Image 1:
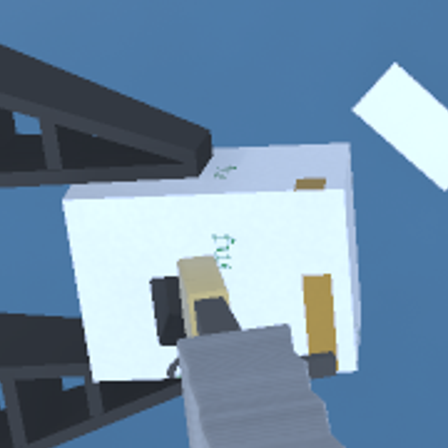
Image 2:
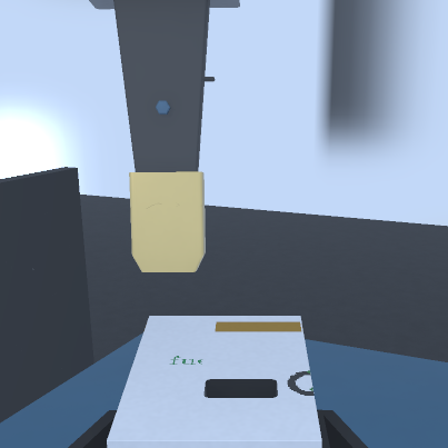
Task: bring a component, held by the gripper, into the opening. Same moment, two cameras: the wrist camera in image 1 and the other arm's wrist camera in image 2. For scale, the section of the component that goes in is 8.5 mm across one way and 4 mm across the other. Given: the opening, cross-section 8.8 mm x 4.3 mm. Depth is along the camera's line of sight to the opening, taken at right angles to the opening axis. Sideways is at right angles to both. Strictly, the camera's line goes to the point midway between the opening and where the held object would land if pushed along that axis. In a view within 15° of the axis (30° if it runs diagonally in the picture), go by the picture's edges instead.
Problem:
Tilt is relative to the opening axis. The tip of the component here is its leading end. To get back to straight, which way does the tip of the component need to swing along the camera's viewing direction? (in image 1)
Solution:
Toward the camera
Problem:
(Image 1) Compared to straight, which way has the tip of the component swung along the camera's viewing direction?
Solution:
Away from the camera
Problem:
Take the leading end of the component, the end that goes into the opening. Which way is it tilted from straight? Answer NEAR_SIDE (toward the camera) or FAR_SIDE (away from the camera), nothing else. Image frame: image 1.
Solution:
FAR_SIDE
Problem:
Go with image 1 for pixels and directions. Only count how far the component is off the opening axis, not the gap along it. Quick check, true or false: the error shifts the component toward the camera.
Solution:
True
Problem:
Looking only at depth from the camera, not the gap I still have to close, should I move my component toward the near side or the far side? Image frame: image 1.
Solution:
Toward the far side.
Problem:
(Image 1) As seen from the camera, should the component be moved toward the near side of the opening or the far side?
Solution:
far
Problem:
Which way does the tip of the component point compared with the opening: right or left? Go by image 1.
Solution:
Left
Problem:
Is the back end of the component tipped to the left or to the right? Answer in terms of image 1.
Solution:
right
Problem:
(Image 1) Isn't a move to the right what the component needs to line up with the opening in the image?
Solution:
No
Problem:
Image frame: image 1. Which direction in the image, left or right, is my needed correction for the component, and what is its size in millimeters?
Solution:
Left, 1.7 mm
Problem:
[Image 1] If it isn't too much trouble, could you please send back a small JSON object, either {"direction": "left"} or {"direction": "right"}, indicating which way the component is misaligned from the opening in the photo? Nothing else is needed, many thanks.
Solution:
{"direction": "right"}
